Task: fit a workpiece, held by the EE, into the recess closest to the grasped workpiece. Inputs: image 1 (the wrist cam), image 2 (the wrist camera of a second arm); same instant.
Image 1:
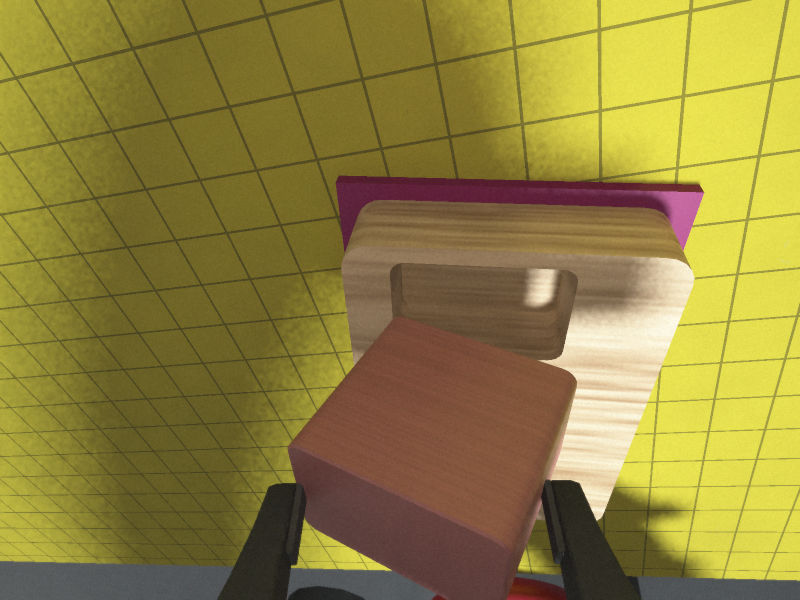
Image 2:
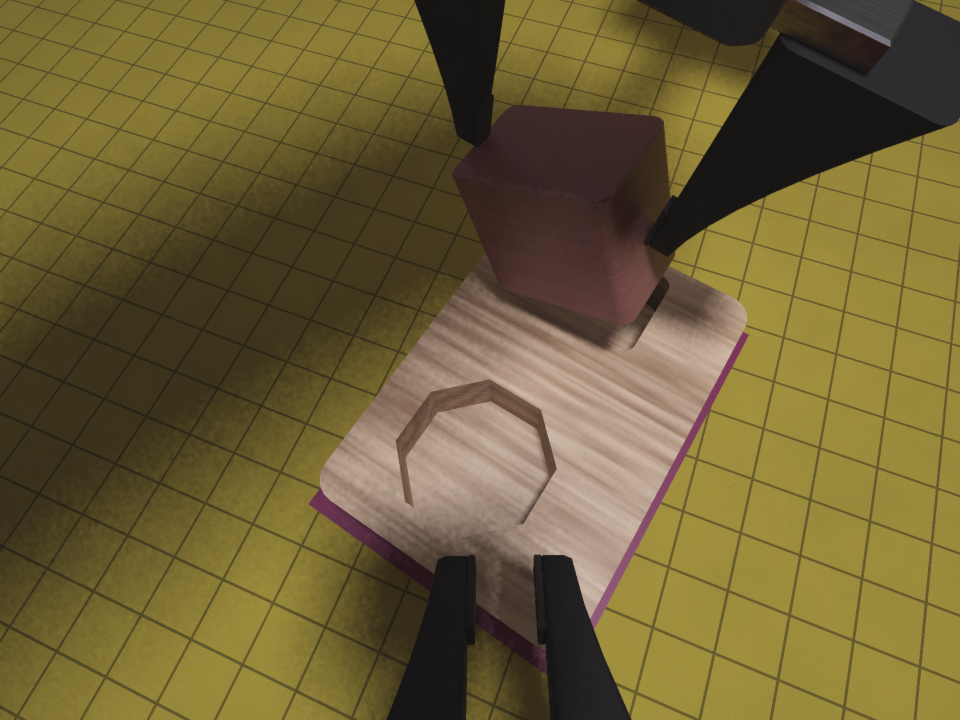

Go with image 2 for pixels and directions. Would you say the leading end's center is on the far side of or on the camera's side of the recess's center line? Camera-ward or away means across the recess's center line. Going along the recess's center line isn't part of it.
camera's side

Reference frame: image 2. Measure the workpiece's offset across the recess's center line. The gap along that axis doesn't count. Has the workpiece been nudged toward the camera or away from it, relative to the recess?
Toward it

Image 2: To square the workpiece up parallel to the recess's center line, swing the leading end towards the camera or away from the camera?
away

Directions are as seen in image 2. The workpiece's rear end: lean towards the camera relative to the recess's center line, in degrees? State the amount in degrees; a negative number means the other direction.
-8.2

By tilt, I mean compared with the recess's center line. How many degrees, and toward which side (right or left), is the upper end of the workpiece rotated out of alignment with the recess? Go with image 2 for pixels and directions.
19.4° to the left

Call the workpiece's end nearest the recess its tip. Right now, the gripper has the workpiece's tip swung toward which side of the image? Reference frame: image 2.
Right

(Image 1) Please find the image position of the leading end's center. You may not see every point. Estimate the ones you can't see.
[475, 386]

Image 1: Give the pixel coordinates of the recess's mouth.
[479, 314]

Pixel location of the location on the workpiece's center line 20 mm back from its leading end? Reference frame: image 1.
[444, 440]

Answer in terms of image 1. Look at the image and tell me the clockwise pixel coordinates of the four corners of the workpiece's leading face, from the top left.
[393, 313], [577, 373], [557, 457], [397, 395]

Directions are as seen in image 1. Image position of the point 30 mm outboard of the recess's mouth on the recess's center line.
[477, 394]

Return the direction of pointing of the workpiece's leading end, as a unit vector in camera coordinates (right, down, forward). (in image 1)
[0.47, -0.56, 0.68]

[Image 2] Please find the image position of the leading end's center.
[584, 269]

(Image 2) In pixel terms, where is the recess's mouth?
[588, 284]

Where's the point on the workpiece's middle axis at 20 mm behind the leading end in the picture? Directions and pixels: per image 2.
[571, 223]

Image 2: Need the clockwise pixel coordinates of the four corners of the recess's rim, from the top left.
[551, 221], [673, 281], [629, 355], [503, 287]

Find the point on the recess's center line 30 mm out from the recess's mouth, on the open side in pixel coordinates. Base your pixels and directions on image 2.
[600, 234]

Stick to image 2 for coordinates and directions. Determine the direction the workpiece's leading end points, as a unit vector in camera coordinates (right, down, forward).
[0.32, 0.57, 0.76]

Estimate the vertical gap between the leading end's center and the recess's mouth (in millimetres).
20.3

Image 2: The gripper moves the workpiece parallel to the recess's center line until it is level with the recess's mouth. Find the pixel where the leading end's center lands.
[576, 300]

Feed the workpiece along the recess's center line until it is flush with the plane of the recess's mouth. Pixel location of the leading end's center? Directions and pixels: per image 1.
[477, 333]

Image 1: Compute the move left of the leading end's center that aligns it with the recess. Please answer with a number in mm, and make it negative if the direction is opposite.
-0.5
